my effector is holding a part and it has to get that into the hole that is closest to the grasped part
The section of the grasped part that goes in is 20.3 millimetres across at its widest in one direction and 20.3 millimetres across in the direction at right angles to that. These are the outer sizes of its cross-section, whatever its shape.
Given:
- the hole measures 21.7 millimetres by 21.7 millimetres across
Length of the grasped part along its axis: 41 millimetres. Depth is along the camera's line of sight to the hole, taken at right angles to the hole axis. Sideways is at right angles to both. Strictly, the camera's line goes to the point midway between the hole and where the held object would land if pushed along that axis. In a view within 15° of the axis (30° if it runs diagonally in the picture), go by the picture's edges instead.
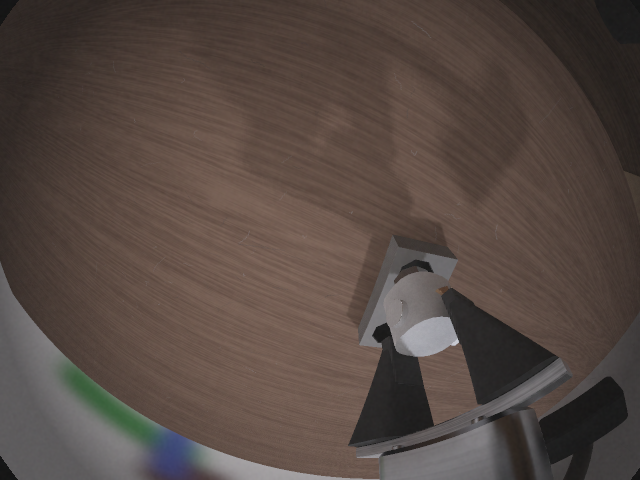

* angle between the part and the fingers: 0.0°
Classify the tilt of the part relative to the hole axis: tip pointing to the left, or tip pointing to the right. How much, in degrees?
right, 3.2°
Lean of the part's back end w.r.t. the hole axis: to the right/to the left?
left
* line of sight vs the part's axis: 46.2°
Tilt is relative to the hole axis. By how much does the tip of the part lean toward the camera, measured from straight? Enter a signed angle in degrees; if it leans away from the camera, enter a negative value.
8.2°
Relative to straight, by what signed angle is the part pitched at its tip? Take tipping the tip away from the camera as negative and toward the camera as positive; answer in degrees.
+8.2°
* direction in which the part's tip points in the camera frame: [0.03, -0.55, 0.83]
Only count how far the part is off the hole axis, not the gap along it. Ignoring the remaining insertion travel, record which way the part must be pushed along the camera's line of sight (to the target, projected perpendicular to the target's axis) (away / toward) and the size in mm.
Away, 6.3 mm
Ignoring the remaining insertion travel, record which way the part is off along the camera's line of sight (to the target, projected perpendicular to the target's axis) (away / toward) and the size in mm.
Toward, 6.3 mm
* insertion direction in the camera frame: [0.06, -0.42, 0.91]
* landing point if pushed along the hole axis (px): (407, 271)
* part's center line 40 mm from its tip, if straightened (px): (431, 328)
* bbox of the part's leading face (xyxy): [394, 266, 427, 291]
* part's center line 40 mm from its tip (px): (429, 336)
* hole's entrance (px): (415, 276)
